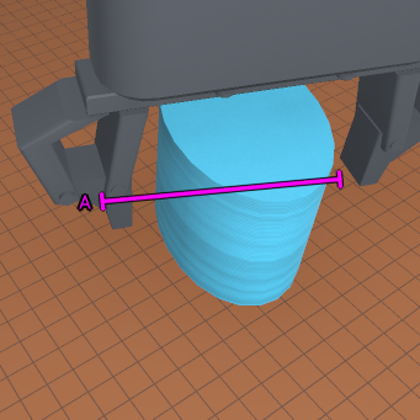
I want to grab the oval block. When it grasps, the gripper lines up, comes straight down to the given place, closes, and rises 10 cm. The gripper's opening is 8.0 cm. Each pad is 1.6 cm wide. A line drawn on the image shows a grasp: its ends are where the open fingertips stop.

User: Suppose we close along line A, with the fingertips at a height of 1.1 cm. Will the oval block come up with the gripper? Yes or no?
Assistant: Yes
